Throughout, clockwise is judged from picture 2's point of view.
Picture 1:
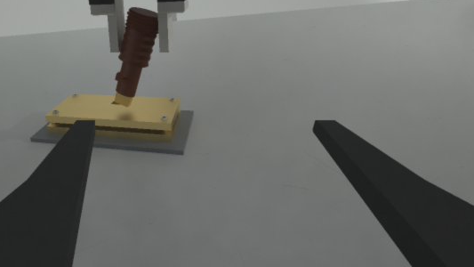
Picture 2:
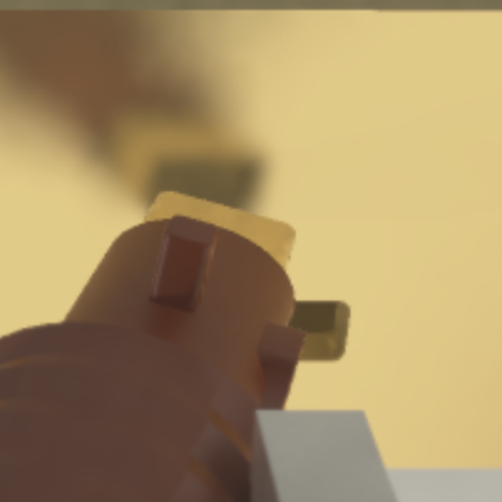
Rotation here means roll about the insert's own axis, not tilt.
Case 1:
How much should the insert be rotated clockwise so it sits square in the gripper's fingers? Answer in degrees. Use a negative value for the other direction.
-8

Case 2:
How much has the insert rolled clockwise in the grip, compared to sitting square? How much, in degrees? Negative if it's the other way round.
8

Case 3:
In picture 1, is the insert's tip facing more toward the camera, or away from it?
Away
